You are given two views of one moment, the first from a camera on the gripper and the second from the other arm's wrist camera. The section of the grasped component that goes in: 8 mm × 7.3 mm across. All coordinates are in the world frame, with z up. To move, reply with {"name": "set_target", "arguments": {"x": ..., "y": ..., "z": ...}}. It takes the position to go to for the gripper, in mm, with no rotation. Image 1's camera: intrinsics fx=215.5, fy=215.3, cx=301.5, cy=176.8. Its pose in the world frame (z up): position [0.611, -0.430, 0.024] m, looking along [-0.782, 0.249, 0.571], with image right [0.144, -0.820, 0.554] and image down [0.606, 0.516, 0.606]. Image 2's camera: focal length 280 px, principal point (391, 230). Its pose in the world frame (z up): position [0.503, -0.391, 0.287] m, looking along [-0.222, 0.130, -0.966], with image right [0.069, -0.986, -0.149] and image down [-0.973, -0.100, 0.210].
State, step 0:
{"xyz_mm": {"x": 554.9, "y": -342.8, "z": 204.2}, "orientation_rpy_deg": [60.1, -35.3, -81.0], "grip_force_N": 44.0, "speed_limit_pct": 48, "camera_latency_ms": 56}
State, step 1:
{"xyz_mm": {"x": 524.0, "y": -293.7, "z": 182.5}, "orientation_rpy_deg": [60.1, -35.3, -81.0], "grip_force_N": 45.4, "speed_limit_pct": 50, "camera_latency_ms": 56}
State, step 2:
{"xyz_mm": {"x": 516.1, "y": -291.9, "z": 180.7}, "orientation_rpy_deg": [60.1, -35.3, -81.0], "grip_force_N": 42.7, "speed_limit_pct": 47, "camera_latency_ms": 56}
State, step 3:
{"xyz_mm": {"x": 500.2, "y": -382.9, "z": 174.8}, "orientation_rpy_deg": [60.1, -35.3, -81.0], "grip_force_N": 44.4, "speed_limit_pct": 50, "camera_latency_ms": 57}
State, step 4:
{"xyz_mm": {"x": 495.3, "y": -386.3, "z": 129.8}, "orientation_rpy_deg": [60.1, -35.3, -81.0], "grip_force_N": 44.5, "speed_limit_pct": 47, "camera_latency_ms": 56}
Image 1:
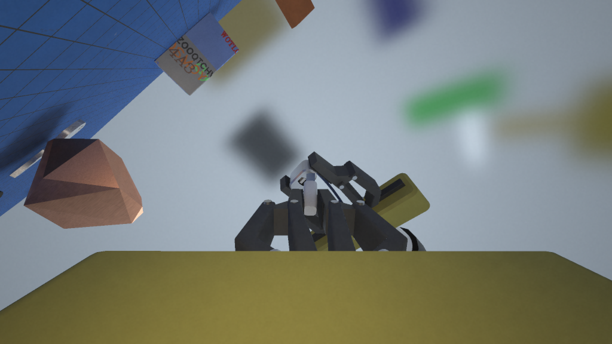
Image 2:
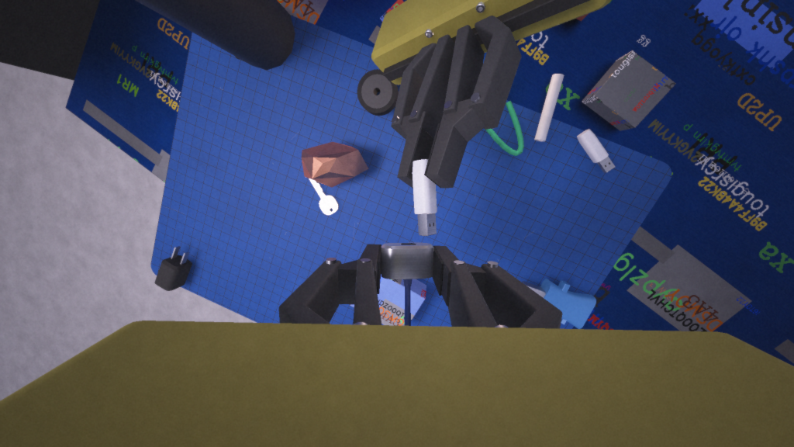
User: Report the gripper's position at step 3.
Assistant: {"x": 500.2, "y": -382.9, "z": 174.8}
